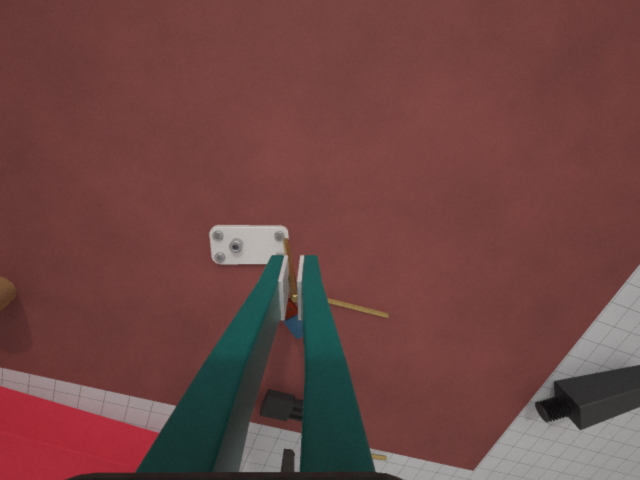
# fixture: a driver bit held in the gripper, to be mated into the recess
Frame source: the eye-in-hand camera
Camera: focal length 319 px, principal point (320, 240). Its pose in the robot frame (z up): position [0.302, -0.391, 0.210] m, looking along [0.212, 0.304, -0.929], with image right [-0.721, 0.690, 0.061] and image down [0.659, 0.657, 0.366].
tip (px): (285, 240)
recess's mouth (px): (235, 247)
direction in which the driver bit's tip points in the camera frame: [-0.16, -0.36, 0.92]
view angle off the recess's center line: 25 deg
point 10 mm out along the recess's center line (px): (232, 253)
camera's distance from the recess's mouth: 20.4 cm
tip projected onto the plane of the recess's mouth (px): (285, 239)
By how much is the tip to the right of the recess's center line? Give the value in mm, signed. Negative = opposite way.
28.1
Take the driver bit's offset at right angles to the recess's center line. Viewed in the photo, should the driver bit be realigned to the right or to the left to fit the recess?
Left
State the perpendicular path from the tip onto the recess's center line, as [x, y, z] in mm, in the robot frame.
[25.4, -18.5, 0.0]
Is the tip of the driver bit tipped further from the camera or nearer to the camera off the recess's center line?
further
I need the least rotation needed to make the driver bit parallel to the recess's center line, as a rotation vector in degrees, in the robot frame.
[4, 4, 0]
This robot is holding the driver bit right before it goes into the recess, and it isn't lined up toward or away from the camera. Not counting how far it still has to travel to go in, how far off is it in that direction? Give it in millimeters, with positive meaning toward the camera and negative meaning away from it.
+14.0 mm
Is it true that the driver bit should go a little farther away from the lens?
Yes
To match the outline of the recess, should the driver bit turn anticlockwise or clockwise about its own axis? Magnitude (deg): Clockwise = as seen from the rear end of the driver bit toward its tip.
Can't tell exactly from this view: probably between 35 deg clockwise and 7 deg anticlockwise. A closer look or another angle would help.
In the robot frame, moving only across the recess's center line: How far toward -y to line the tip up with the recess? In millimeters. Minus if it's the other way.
18.5
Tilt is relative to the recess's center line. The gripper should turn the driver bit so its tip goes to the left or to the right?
So the tip goes to the right.
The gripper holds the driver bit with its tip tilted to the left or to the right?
The tip is tilted to the left.
